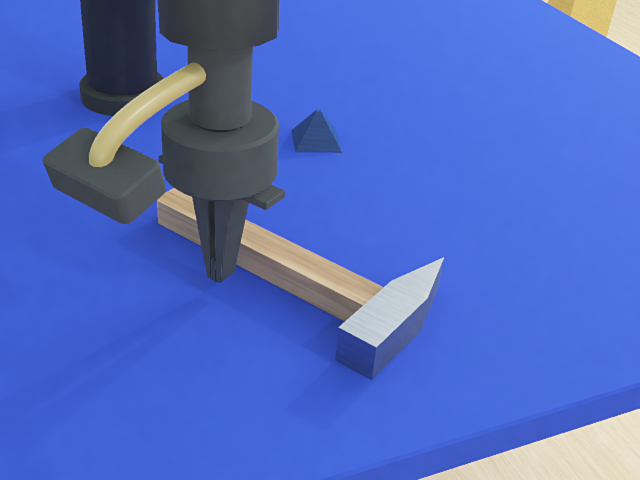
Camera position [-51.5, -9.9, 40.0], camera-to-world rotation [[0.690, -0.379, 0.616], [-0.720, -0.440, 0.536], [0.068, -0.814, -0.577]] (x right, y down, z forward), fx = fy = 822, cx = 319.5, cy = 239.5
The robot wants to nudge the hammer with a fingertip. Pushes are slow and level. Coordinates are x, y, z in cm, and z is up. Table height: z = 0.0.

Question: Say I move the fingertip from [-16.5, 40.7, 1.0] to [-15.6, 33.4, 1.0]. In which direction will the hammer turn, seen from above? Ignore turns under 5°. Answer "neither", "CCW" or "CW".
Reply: neither
